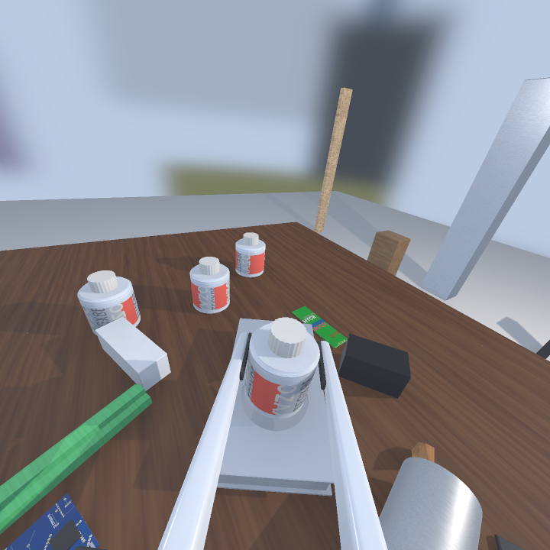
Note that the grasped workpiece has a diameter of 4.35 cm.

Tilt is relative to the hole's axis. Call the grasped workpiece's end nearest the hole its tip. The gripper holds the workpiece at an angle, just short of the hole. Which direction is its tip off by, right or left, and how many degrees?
Left, 2.6 degrees
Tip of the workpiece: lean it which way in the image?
Right
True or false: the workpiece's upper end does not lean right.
false
